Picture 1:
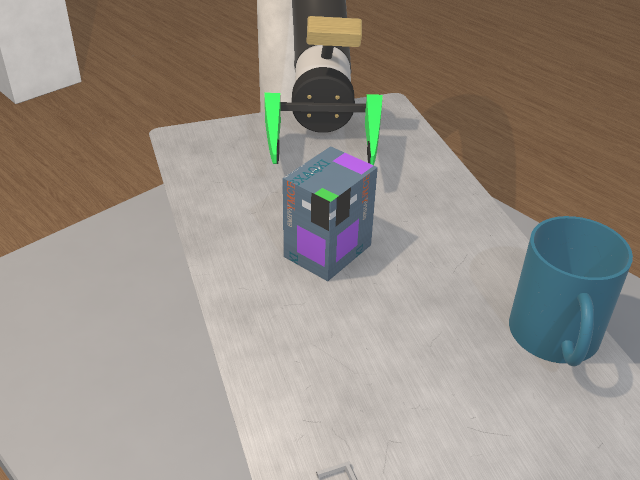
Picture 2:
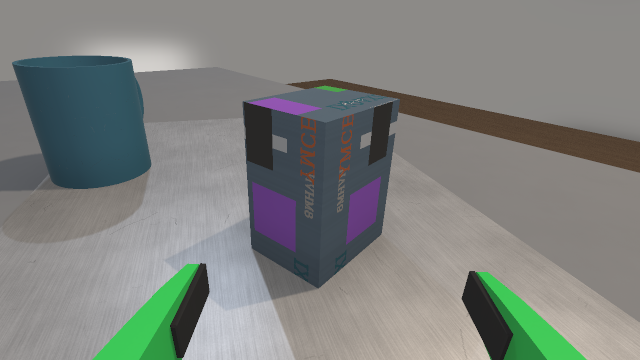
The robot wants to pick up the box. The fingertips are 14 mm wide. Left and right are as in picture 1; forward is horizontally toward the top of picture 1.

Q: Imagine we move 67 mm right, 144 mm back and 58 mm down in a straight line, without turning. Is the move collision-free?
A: No.
